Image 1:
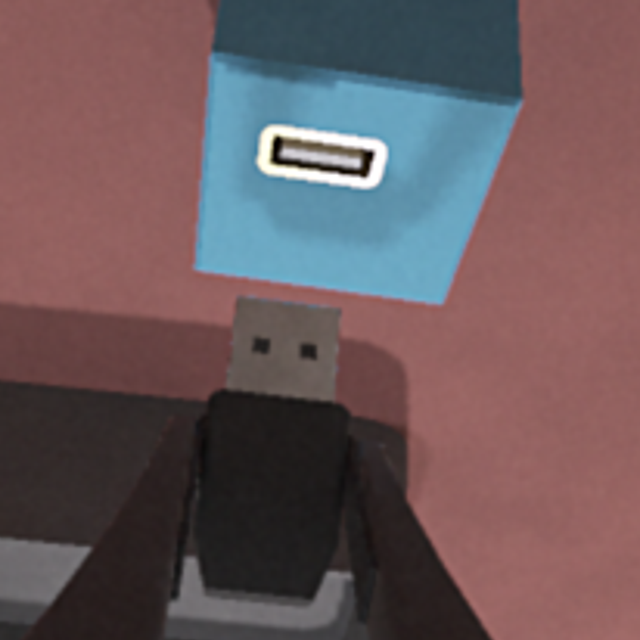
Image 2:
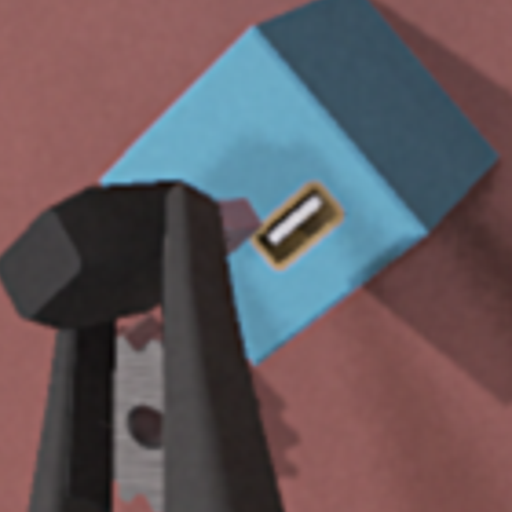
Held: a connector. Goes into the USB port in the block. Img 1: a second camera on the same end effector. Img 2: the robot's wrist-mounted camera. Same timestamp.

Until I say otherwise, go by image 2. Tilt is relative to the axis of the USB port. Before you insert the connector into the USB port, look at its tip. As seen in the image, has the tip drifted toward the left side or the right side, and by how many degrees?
The right side, 12 degrees
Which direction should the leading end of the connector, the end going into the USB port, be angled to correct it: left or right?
left
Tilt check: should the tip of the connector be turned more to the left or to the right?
left
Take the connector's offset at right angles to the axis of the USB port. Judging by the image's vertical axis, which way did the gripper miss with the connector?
Up
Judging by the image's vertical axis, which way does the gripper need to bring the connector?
Down
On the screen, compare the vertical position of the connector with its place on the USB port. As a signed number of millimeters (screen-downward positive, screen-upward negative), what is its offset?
-4.6 mm
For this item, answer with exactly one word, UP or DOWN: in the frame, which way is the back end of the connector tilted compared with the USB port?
UP
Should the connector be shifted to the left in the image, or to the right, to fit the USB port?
It should be shifted to the right.
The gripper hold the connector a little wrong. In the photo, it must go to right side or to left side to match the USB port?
Right side
